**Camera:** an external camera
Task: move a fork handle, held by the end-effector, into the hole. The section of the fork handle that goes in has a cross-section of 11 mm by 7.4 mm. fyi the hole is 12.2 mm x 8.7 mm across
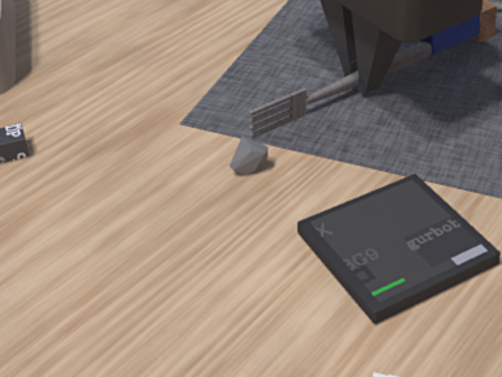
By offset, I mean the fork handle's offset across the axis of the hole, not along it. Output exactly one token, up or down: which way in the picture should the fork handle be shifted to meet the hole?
up
